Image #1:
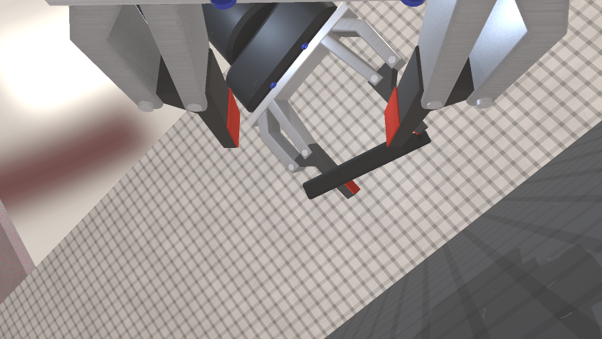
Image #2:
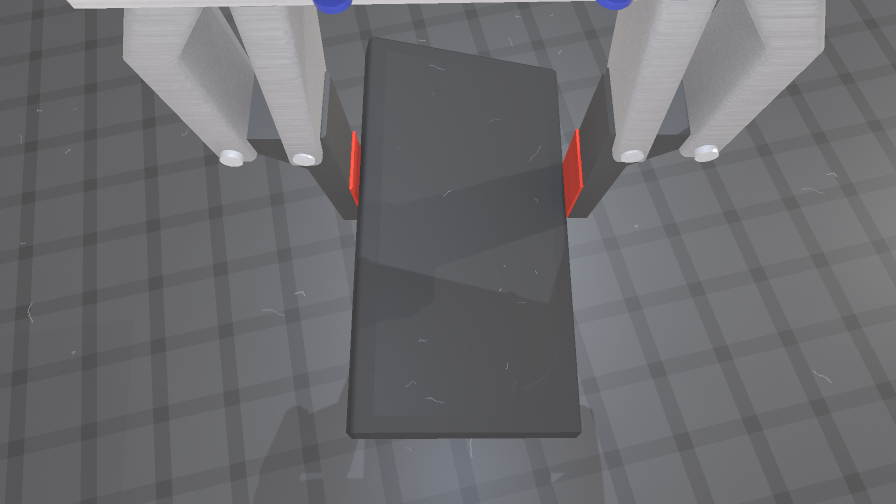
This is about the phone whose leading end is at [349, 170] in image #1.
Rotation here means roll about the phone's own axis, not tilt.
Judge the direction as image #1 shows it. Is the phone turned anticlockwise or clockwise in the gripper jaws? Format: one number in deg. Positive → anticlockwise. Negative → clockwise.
-17
